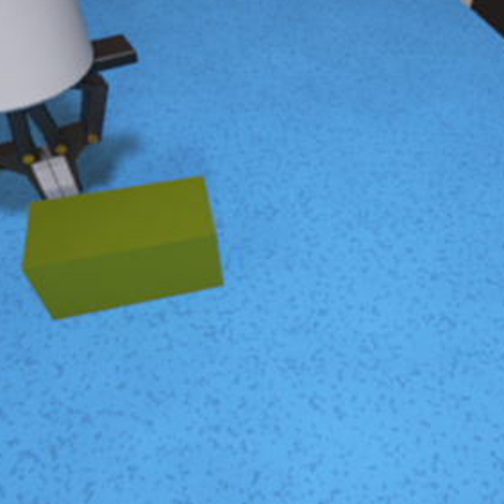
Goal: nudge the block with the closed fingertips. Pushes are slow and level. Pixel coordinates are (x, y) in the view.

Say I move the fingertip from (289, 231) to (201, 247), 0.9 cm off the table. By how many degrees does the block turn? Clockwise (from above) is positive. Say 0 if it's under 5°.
0
